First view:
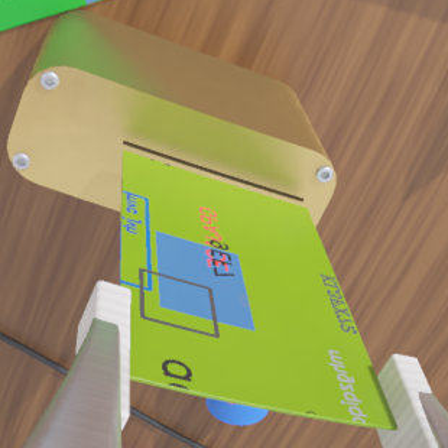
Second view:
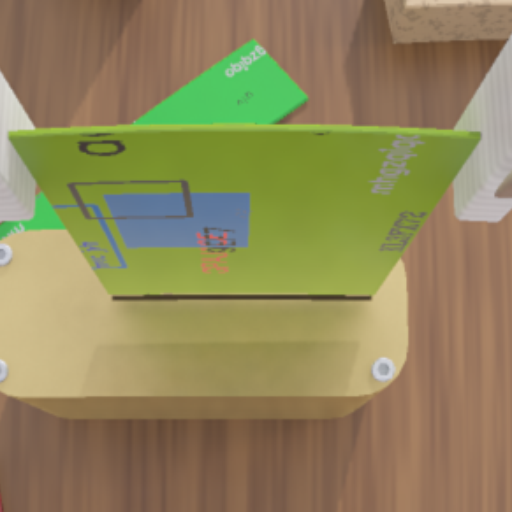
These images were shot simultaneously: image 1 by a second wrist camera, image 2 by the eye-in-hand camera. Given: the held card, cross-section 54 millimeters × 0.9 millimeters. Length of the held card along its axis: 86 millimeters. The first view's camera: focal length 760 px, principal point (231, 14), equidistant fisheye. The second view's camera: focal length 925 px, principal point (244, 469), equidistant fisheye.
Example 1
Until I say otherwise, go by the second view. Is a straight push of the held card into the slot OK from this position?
Yes. It's lined up and straight, so push it straight in.
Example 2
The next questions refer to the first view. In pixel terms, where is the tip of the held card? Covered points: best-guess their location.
(217, 181)
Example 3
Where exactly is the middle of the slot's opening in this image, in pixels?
(215, 172)
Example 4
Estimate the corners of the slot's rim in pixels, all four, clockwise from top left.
(127, 141), (300, 197), (299, 201), (126, 145)
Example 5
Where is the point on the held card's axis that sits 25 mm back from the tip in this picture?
(228, 230)
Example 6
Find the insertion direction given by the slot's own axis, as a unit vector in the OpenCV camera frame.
[-0.11, -0.27, 0.96]
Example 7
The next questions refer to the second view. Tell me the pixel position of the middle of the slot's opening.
(242, 297)
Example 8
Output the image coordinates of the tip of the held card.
(241, 291)
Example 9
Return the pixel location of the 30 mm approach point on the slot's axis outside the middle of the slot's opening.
(241, 260)
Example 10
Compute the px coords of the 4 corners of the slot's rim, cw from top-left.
(117, 295), (367, 295), (367, 300), (116, 301)
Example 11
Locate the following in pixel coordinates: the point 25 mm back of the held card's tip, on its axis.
(242, 261)
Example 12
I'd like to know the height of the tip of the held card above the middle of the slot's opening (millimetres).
5.1
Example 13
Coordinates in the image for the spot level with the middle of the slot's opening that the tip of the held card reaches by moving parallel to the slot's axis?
(242, 297)
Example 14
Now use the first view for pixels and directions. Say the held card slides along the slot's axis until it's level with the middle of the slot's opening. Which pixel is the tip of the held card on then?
(215, 172)
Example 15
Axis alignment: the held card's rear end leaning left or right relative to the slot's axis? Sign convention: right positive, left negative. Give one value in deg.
0
